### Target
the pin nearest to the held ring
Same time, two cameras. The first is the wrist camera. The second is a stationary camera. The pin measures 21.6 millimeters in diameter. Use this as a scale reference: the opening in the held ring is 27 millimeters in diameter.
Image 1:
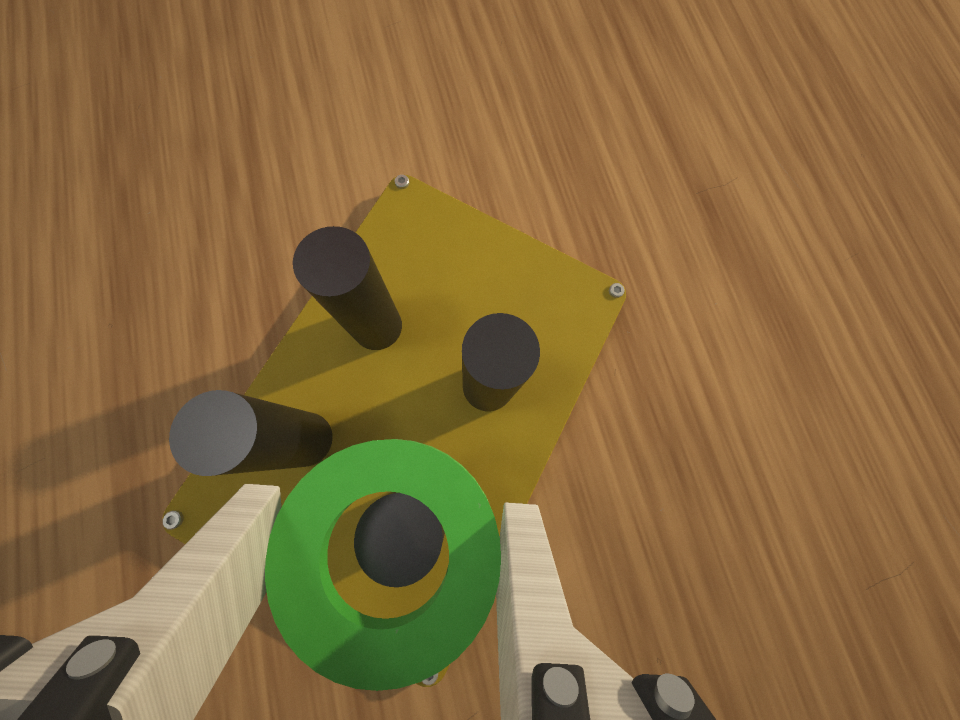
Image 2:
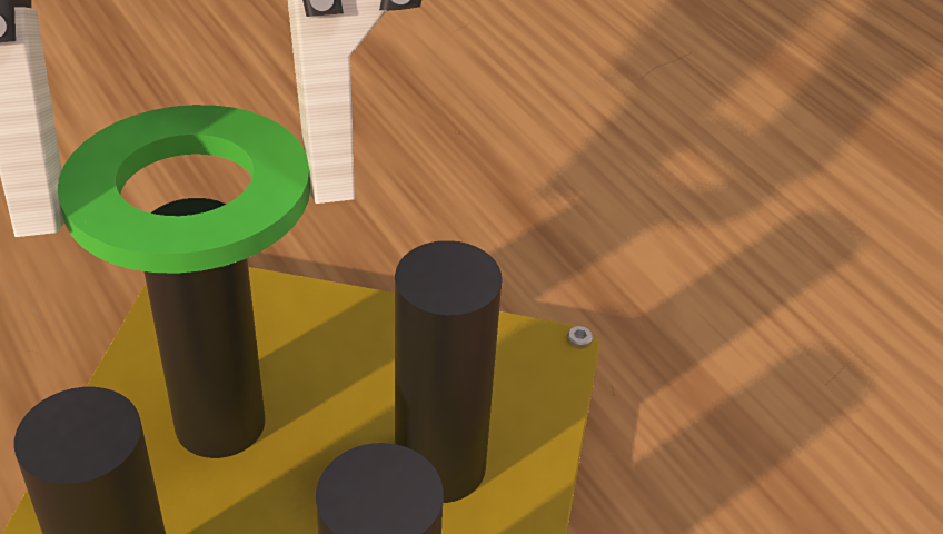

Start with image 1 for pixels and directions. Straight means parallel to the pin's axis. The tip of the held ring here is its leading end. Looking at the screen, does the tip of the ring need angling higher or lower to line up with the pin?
Lower
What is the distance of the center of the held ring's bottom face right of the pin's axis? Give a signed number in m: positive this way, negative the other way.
-0.001
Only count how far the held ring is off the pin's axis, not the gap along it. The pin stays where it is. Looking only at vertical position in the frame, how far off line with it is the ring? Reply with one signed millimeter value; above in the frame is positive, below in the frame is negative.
-1 mm
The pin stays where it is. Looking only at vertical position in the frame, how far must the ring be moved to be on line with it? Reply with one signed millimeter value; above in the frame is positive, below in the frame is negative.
+1 mm
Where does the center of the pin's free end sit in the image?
[398, 539]
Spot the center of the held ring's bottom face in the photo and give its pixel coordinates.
[389, 551]
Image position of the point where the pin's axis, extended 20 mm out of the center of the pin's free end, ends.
[382, 560]
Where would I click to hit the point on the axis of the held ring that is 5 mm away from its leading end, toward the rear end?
[384, 558]
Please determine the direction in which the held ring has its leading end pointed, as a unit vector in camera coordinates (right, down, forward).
[-0.04, 0.18, 0.98]
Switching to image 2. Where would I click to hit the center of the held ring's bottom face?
[188, 193]
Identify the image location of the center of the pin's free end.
[191, 231]
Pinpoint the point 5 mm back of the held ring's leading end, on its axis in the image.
[185, 173]
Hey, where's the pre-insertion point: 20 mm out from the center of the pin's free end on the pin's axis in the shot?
[179, 155]
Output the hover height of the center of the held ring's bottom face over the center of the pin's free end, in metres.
0.009
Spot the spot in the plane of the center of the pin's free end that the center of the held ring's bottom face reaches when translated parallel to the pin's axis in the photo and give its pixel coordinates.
[193, 228]
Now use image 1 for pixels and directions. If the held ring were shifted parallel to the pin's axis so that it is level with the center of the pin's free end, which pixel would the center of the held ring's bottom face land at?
[395, 542]
